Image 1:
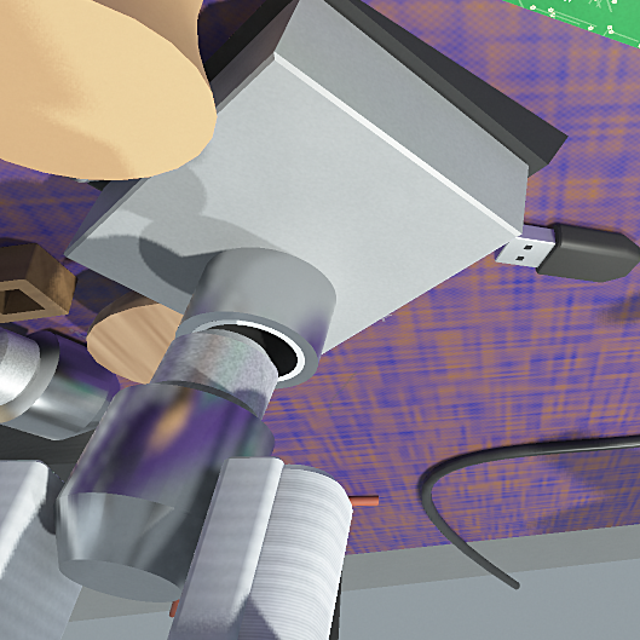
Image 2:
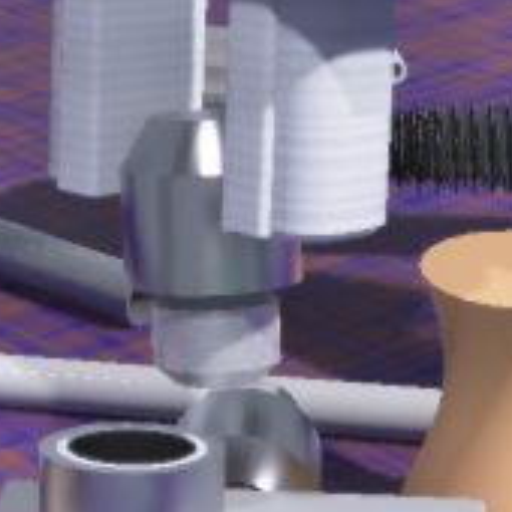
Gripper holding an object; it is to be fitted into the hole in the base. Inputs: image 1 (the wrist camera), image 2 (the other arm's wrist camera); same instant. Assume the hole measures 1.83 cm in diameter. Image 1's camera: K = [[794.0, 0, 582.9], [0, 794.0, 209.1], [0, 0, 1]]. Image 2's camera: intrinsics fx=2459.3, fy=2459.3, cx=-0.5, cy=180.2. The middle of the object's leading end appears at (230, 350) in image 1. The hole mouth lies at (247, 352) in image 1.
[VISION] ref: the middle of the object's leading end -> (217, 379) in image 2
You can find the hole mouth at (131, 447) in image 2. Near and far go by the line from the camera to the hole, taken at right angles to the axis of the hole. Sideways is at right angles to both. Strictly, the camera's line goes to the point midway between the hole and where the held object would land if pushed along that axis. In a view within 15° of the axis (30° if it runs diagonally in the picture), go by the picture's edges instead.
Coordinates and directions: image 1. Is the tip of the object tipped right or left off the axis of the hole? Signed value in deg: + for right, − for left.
4
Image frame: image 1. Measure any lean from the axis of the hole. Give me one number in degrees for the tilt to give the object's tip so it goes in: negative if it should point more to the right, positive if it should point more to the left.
+4°
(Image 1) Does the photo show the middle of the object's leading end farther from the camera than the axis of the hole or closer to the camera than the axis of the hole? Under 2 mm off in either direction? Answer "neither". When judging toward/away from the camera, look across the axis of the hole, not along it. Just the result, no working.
Closer
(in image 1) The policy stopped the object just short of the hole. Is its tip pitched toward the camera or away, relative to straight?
Its tip is pitched toward the camera.
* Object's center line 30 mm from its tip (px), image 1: (147, 527)
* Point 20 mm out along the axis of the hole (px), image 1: (211, 451)
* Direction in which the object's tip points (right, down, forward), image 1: [0.09, -0.72, 0.69]
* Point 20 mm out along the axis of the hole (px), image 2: (132, 306)
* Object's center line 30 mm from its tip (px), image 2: (208, 167)
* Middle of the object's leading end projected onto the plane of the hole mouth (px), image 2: (217, 435)
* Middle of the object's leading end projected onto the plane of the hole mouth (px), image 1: (245, 311)
